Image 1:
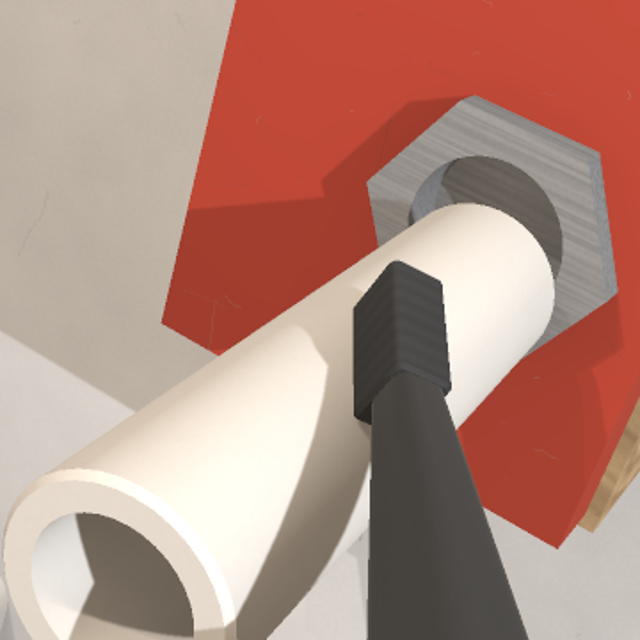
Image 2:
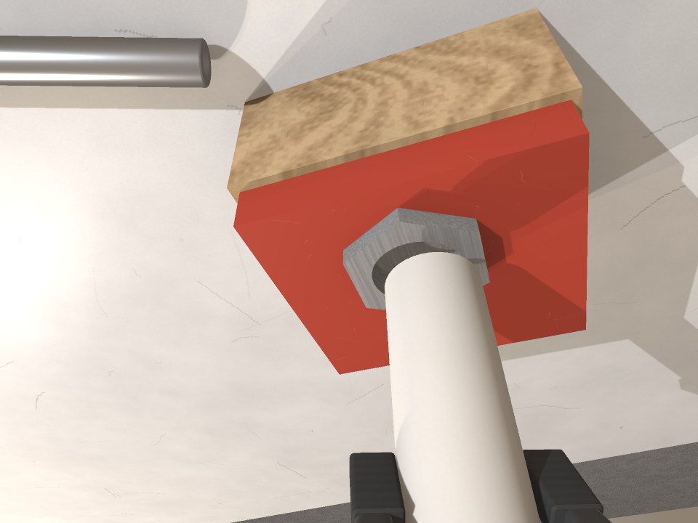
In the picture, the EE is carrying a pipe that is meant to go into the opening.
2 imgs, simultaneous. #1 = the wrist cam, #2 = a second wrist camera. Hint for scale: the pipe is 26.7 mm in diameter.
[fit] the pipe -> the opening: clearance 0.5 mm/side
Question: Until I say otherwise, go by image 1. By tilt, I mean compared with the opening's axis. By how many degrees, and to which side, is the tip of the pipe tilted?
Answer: 3° to the left
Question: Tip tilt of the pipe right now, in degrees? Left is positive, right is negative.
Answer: +3°
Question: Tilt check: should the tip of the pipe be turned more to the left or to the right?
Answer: right
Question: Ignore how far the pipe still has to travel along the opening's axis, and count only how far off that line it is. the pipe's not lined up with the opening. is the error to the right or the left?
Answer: to the right
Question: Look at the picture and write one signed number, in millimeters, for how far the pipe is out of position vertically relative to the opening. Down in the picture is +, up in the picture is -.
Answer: +5 mm
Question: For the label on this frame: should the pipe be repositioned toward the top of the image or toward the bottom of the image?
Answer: Top
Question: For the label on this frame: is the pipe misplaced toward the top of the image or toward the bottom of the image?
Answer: Bottom
